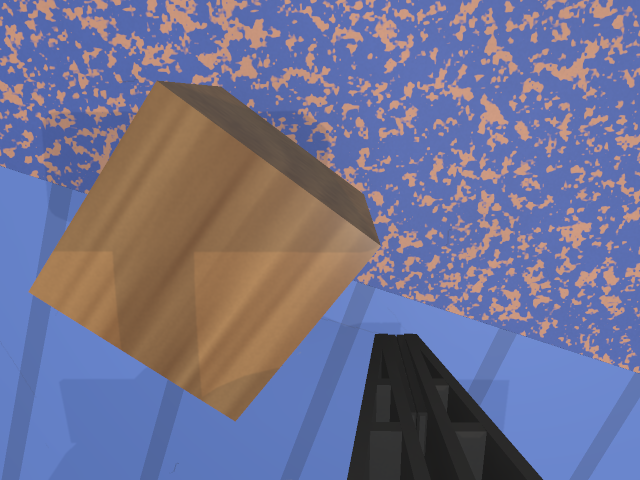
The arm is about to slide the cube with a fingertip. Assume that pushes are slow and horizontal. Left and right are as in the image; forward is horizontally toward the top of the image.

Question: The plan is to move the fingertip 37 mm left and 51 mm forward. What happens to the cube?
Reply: It slides, and turns counterclockwise by about 40° (seen from above).
